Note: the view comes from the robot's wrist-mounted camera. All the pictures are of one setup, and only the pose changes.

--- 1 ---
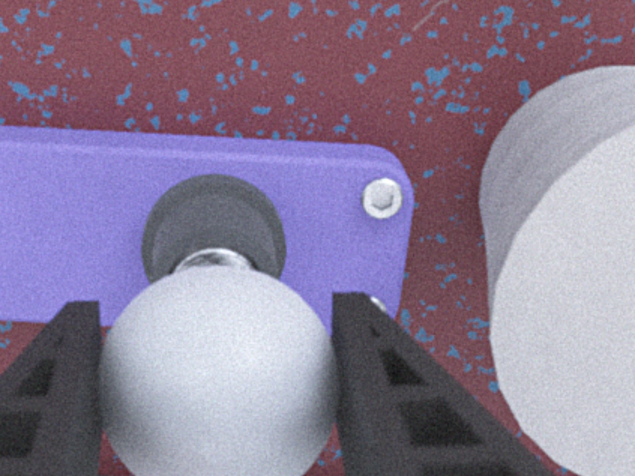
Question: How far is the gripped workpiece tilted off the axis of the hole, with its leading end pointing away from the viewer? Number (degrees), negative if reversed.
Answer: 0
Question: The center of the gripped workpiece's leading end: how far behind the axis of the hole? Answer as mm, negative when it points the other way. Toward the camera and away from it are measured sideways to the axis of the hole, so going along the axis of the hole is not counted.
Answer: 0.0
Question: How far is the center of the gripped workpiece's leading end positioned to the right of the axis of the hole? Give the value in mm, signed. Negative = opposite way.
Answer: 0.0
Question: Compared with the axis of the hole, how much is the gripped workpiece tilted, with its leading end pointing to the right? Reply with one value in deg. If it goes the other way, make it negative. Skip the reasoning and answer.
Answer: 0
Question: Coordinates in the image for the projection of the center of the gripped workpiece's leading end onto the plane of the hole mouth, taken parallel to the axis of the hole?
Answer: [214, 288]

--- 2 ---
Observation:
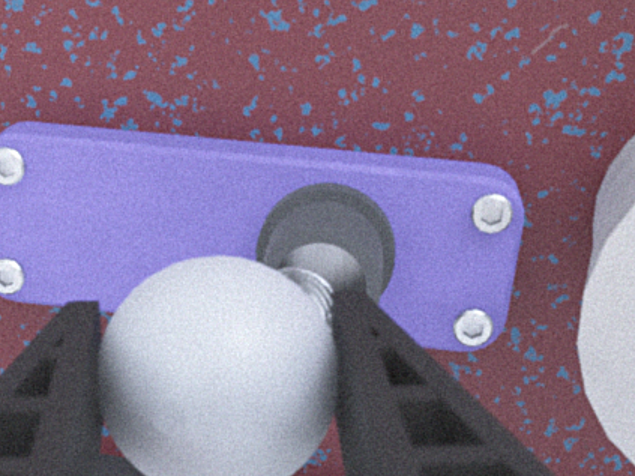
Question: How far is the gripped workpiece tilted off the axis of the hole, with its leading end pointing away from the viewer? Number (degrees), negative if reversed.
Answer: 2
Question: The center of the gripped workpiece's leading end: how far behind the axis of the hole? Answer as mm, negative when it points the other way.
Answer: -0.5
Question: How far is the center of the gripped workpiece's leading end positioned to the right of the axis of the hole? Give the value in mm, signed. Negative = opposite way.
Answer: -2.6
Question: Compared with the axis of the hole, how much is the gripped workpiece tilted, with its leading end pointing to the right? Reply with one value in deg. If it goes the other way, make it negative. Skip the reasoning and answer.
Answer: 15
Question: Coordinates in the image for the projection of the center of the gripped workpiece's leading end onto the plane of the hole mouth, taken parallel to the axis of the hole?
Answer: [303, 282]

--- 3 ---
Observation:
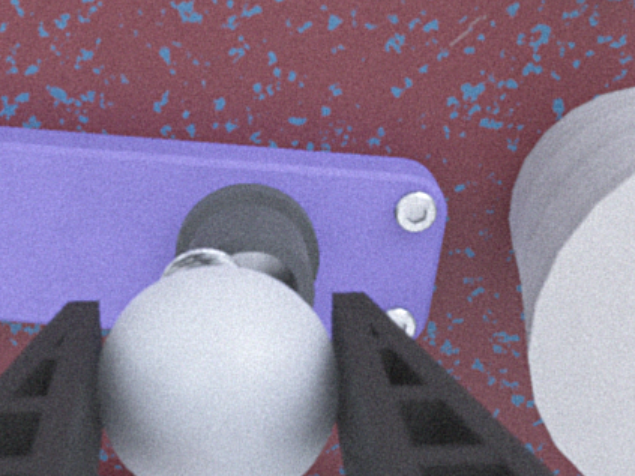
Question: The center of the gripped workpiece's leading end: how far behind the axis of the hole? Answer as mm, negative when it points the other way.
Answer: -2.1
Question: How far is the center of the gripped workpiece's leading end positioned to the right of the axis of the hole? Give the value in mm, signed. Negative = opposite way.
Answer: -7.0
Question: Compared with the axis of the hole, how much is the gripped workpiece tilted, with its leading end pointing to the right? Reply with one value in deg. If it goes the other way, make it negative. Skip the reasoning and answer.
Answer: -3
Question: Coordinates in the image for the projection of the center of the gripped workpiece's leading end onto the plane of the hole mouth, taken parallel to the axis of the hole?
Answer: [203, 287]

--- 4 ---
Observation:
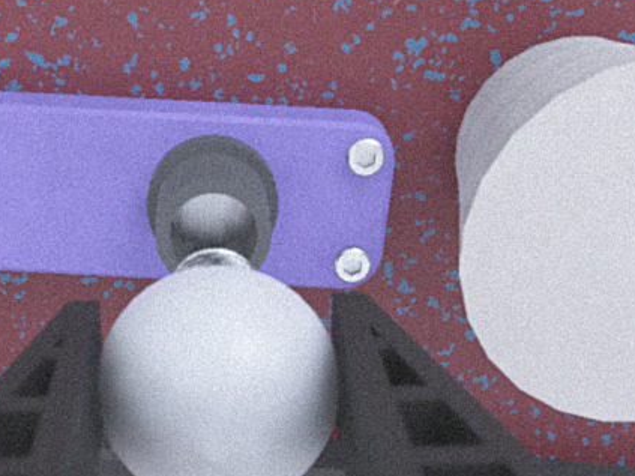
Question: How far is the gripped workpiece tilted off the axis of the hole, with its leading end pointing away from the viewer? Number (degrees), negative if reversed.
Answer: 0
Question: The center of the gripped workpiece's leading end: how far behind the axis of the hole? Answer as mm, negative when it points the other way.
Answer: 0.0
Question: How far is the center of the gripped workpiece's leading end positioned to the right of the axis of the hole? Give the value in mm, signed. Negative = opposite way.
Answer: 0.0
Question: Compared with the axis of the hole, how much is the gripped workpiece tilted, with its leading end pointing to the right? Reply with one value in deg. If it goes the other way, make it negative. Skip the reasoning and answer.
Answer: 0
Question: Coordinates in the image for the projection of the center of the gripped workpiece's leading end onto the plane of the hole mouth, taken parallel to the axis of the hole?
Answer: [213, 236]

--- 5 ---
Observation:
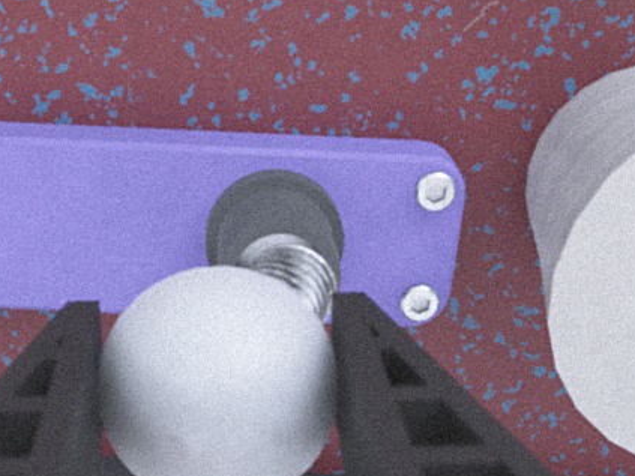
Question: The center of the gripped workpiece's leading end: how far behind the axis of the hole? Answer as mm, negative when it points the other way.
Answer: -3.7
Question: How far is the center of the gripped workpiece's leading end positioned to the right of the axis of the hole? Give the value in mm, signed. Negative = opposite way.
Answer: 1.9
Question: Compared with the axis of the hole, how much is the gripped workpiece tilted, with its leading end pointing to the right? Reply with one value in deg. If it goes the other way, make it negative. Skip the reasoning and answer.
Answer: 21
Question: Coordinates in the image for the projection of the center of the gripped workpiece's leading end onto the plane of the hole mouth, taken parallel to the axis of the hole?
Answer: [288, 254]
